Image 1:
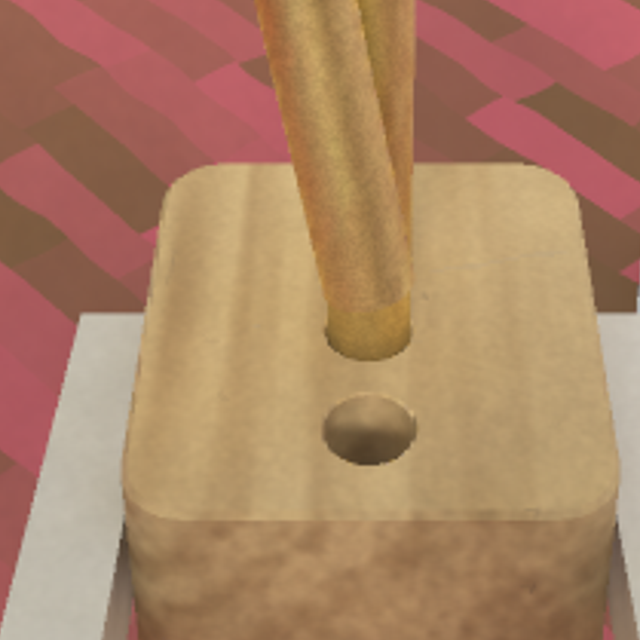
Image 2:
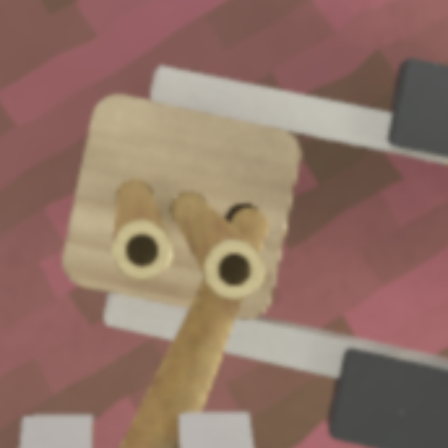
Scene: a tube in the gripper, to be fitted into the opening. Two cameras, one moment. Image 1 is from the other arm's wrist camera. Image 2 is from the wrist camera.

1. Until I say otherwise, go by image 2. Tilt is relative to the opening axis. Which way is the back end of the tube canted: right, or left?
It's canted left.
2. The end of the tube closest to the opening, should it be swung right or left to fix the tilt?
It should be swung left.
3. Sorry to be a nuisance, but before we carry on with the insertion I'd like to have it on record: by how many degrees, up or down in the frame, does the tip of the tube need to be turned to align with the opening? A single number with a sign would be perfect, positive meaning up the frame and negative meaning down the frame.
-9°
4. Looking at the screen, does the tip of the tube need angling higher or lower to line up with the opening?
Lower
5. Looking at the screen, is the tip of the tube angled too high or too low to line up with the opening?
Too high
